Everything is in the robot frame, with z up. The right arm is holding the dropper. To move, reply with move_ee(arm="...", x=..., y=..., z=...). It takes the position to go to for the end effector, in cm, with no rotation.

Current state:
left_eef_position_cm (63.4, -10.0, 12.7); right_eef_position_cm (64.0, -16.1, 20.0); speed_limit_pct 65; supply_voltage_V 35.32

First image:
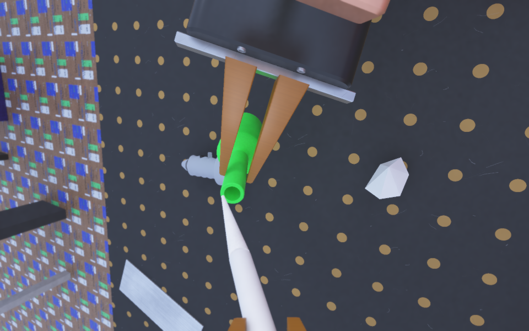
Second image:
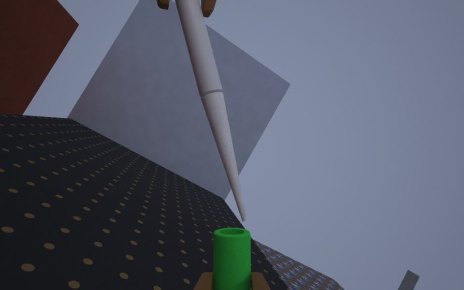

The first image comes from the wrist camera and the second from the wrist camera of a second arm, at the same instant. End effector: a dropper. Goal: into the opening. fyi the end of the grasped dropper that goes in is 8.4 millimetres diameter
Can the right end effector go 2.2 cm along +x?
move_ee(arm="right", x=66.2, y=-16.1, z=20.0)
